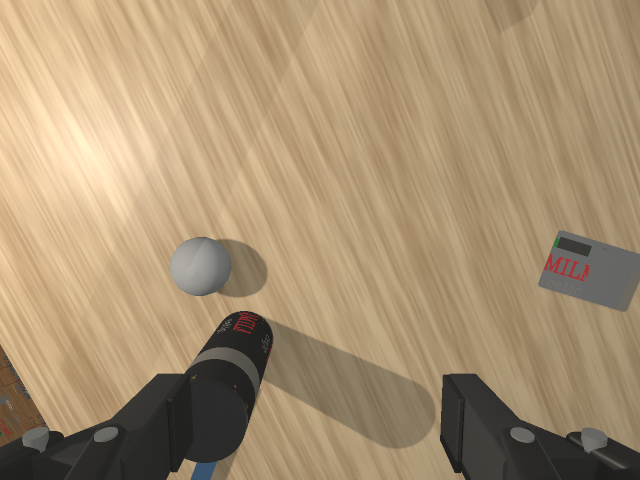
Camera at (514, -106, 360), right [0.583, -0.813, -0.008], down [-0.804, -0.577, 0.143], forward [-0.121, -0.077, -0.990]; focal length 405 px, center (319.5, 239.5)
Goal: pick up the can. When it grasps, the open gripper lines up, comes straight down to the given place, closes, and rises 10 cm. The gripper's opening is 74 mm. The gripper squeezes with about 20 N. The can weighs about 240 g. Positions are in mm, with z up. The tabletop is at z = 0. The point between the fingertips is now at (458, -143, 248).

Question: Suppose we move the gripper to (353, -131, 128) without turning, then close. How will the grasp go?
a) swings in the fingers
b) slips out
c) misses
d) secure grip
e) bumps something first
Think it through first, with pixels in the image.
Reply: Open fingertips: (145, 418) and (264, 418)
Their height above the table: 128 mm
Way in: clear.
The fingers overlap it by 6 mm from their tips.
Width at the pads: 52 mm
Once gripped, the pads press on it head-on.
Weight: about 240 g
Center of mass: (228, 371), 1 mm horizontally from the middle of where it's gripped
The pads can hold that.
Answer: d

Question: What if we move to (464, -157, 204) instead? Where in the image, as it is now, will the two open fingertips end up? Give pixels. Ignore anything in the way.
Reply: (263, 355) and (445, 355)

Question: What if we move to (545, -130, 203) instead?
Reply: (325, 150) and (521, 149)

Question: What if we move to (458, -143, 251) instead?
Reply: (189, 412) and (443, 412)

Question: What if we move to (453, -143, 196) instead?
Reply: (224, 348) and (398, 348)

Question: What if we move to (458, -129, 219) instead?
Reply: (187, 344) and (389, 344)

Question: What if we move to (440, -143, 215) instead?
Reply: (194, 394) and (387, 395)

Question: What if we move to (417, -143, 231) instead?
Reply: (143, 469) and (354, 469)
